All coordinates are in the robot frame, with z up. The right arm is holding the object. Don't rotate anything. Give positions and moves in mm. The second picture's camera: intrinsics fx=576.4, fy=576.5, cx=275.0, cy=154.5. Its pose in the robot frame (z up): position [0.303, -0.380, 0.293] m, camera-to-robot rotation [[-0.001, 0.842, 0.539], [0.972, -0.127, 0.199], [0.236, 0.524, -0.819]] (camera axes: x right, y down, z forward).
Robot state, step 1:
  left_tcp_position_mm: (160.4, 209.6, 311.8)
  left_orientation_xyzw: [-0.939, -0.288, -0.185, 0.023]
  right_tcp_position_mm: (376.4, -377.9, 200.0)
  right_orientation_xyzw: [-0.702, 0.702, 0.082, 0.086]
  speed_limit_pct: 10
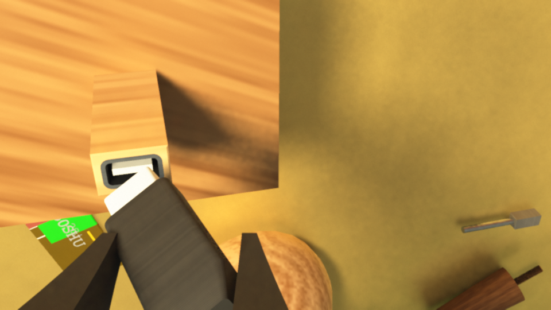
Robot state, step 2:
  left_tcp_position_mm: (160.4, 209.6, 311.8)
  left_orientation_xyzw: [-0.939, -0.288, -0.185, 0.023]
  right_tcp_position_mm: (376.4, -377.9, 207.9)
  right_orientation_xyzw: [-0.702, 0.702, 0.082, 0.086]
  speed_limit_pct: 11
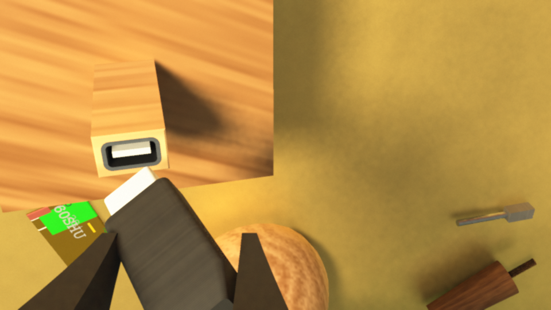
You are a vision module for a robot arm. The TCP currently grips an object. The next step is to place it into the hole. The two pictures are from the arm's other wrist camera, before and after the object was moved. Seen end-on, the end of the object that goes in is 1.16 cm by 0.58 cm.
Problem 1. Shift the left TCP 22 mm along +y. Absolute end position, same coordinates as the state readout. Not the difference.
(160.4, 231.6, 311.8)

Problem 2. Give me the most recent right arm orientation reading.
[-0.702, 0.702, 0.082, 0.086]
